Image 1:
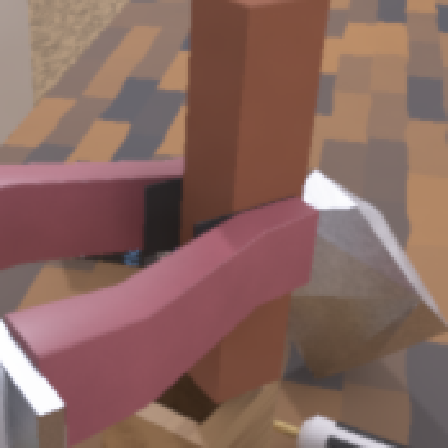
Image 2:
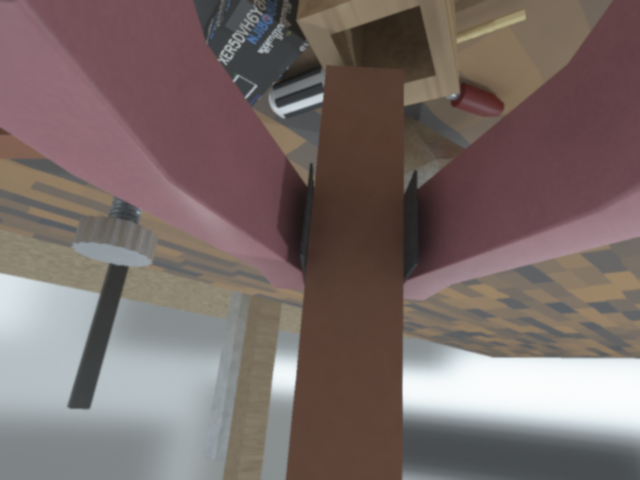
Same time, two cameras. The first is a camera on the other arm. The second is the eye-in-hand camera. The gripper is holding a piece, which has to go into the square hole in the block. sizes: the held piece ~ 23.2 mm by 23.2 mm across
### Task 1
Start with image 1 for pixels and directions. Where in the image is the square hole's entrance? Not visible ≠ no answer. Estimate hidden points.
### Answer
[188, 385]

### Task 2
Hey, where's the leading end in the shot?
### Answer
[226, 371]

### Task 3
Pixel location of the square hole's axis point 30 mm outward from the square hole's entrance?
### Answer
[192, 308]

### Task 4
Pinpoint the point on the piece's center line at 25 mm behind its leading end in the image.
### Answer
[232, 305]

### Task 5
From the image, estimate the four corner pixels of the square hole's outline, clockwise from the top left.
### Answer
[130, 391], [176, 350], [245, 380], [201, 425]

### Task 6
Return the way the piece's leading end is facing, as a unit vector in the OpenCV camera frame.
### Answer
[0.02, 0.82, 0.57]

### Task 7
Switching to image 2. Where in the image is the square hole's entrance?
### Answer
[385, 56]

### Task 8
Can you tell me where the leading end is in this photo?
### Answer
[361, 93]

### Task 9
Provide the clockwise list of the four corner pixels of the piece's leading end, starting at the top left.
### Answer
[327, 65], [402, 69], [390, 118], [326, 114]

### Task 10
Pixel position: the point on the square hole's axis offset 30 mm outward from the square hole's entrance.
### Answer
[383, 137]

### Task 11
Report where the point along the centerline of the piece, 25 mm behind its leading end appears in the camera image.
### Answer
[357, 159]

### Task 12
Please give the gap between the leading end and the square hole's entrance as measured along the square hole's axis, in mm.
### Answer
6.3

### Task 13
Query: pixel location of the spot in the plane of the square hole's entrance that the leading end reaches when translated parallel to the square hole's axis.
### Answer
[362, 78]

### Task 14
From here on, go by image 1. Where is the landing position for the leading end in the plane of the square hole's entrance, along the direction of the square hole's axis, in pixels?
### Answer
[225, 387]

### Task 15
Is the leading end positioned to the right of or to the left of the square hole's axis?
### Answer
right

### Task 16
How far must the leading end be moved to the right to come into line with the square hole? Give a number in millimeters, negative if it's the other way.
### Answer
-11.6

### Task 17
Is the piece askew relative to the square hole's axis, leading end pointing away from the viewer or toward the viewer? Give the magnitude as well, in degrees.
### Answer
0°

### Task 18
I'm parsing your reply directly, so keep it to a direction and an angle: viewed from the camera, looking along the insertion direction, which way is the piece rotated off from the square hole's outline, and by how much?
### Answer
clockwise 25°

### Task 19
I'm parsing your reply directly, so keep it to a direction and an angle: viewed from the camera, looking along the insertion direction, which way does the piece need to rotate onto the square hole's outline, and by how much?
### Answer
counterclockwise 25°
